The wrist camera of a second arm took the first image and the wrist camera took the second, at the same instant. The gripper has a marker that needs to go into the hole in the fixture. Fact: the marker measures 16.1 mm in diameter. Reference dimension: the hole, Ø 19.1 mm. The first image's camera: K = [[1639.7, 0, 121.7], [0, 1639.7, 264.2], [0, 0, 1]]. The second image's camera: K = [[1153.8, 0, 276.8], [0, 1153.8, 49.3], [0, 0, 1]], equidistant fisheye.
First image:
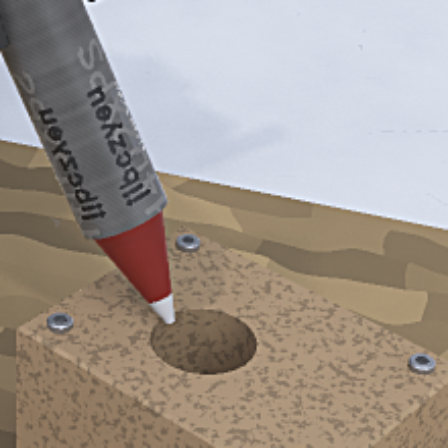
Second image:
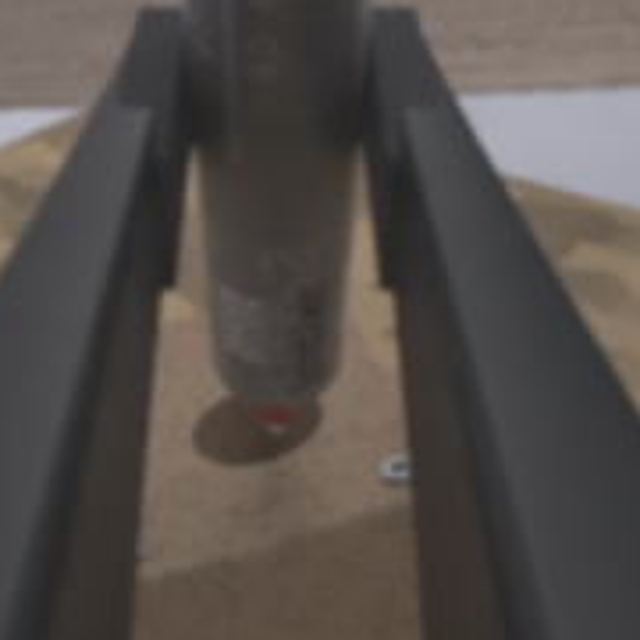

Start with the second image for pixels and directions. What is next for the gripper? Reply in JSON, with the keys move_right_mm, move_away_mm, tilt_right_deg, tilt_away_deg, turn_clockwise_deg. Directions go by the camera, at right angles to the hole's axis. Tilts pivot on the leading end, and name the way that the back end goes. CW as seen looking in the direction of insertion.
{"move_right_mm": -2.5, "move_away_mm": 5.8, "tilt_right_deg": -7, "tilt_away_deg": 29, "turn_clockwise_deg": 0}
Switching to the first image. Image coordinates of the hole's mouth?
(203, 340)
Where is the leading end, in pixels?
(170, 321)
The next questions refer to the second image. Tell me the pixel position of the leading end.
(277, 428)
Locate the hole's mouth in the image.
(256, 423)
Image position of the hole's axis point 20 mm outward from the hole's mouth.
(223, 305)
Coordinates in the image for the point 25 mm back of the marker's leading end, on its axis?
(277, 333)
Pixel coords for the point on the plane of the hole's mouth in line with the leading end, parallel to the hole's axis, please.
(280, 441)
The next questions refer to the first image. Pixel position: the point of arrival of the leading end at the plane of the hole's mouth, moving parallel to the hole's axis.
(169, 332)
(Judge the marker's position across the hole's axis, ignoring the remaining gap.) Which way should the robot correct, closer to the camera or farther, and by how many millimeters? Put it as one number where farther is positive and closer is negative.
-1.8 mm
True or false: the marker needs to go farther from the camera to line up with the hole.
False
